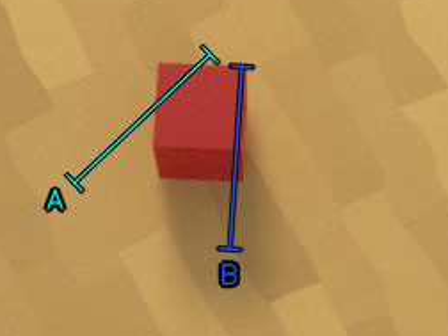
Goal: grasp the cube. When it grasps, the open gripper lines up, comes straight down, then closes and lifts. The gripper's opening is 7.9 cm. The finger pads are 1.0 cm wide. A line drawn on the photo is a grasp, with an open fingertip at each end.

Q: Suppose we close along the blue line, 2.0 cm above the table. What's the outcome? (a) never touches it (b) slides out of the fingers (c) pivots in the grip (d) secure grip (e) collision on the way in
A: d
